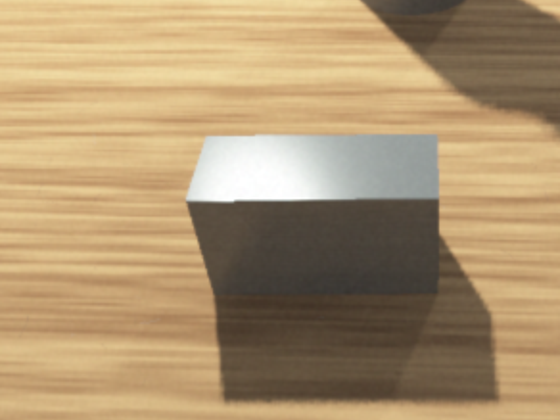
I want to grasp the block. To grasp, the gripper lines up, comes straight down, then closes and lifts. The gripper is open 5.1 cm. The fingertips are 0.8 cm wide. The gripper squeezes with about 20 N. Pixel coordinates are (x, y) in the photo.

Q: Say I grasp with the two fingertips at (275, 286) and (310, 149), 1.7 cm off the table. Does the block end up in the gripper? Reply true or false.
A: true
